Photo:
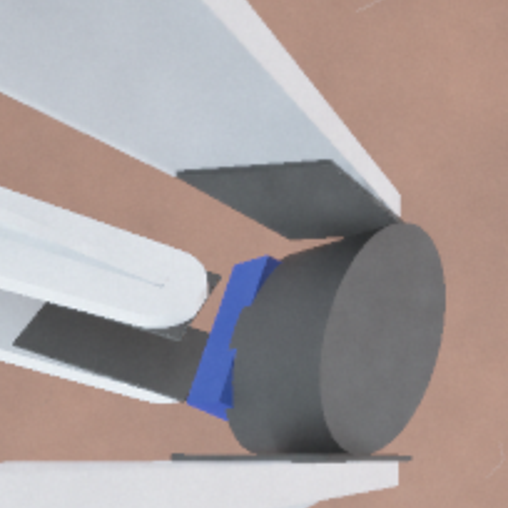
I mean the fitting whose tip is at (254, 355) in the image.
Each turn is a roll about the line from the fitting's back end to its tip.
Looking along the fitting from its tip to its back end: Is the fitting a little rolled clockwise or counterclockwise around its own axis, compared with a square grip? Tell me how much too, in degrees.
counterclockwise, 20 degrees
